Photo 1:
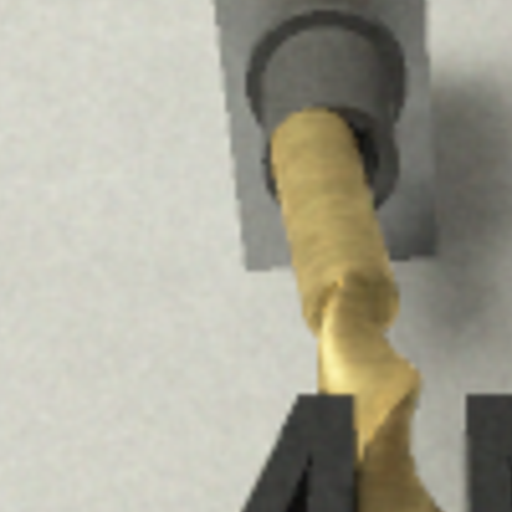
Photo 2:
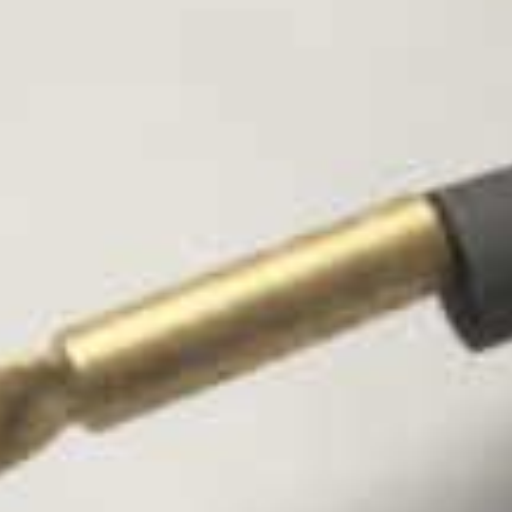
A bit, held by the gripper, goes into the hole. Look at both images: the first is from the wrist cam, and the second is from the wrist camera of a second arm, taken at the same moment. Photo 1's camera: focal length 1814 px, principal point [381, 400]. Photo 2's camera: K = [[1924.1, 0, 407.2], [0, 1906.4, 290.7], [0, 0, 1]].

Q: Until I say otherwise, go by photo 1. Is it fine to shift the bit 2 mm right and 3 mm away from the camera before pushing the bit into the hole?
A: No. Swing the bit's back end 5° left, pivoting on its leading end. Then make that move, and guide it straight in.
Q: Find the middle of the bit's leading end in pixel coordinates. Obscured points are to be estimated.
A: [311, 144]
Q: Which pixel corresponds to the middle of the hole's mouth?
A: [331, 166]
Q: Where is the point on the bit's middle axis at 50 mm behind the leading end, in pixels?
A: [379, 418]
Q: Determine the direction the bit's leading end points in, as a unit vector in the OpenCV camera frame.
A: [-0.14, -0.56, 0.81]
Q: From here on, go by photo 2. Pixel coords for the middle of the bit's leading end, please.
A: [437, 237]
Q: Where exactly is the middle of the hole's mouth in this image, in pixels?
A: [450, 272]
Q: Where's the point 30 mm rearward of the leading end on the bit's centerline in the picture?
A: [104, 372]
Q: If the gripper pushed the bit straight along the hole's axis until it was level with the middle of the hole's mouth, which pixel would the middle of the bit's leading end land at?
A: [442, 235]
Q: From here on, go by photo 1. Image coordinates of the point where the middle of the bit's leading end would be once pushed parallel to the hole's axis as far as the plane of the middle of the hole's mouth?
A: [311, 142]
